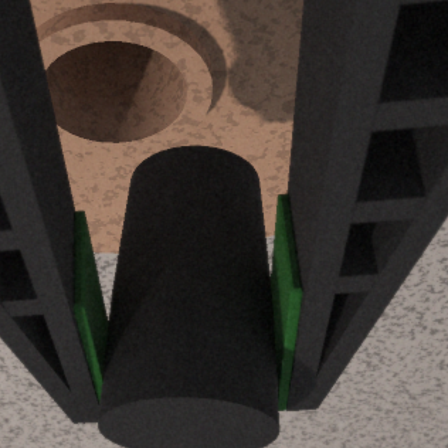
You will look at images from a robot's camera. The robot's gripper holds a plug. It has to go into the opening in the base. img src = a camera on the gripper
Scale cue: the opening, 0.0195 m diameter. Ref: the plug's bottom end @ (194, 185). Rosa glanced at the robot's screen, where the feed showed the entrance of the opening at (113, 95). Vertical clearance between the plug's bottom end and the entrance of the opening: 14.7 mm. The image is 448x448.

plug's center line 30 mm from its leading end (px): (188, 413)
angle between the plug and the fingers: 95°
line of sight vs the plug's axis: 55°
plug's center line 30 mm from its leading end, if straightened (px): (202, 413)
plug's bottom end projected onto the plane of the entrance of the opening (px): (191, 91)
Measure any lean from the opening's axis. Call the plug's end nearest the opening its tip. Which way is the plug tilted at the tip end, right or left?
Right
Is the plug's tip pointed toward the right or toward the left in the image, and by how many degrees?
Toward the right, 3°
